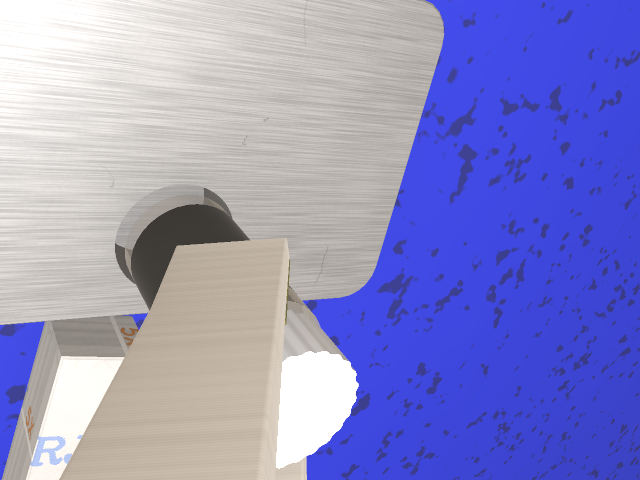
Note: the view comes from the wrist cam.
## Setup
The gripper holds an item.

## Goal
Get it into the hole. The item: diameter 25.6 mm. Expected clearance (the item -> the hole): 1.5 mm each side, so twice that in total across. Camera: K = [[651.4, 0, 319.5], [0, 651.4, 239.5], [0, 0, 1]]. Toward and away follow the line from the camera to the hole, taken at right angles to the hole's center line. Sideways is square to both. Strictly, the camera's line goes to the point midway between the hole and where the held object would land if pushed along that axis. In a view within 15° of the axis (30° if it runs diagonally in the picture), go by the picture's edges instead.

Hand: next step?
It's lined up and straight, so guide it straight in.
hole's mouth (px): [176, 240]
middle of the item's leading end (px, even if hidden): [178, 241]
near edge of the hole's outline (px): [146, 195]
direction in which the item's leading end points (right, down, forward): [-0.48, -0.46, 0.75]
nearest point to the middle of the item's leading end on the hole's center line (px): [179, 244]
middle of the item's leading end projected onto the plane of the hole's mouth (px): [175, 237]
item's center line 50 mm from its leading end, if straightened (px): [268, 373]
